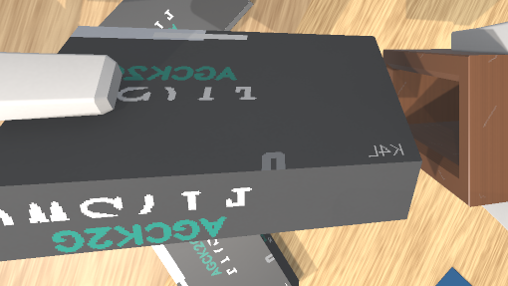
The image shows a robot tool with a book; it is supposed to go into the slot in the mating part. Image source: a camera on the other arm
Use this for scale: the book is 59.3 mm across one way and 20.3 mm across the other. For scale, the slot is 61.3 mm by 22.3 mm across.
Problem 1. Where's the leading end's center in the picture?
(388, 114)
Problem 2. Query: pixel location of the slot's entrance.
(415, 108)
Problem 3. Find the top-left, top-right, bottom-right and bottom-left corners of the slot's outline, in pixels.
(388, 68), (455, 82), (455, 168), (388, 125)
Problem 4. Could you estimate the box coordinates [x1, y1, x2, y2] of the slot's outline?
[388, 68, 455, 168]
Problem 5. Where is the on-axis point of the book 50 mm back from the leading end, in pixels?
(206, 118)
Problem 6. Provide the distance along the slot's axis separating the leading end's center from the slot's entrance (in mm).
11.0 mm
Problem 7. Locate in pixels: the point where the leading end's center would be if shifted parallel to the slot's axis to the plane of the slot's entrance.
(422, 112)
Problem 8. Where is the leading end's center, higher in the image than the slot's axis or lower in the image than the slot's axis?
lower
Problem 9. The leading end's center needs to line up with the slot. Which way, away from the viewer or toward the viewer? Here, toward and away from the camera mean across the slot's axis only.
away
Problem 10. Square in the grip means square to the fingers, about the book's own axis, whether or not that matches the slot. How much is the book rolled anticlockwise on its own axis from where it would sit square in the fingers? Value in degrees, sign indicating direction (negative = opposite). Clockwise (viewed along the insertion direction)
22
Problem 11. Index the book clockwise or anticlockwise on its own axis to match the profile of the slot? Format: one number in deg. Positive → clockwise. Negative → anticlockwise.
-30
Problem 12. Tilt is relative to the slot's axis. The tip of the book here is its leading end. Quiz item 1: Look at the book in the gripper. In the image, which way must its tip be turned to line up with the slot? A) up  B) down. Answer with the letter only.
A
